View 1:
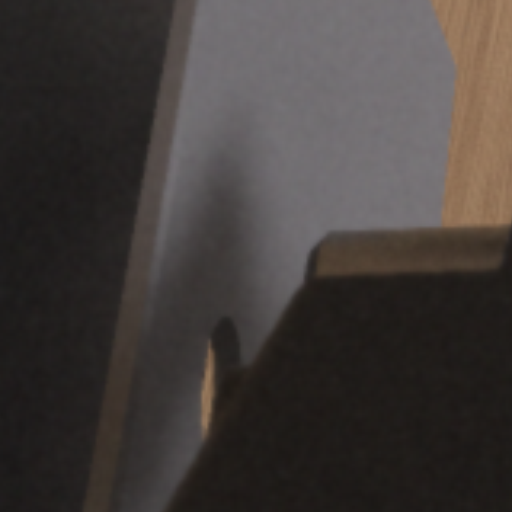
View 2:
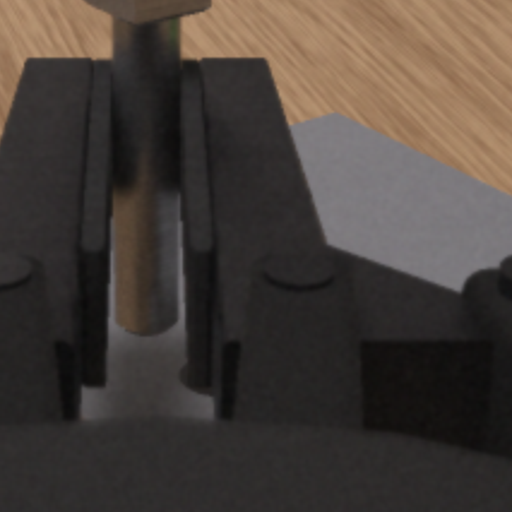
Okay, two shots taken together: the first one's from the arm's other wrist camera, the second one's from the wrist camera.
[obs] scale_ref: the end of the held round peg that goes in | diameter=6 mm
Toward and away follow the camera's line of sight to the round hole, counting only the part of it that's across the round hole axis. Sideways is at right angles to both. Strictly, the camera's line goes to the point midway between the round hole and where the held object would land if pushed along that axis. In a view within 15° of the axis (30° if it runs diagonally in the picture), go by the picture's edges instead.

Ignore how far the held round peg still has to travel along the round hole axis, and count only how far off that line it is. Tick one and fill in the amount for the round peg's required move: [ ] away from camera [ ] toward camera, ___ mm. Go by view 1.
Away from camera, 5 mm
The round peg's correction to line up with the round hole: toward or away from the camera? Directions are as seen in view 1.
Away
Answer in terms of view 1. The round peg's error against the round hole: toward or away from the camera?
Toward
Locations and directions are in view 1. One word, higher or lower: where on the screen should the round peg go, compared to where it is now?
lower
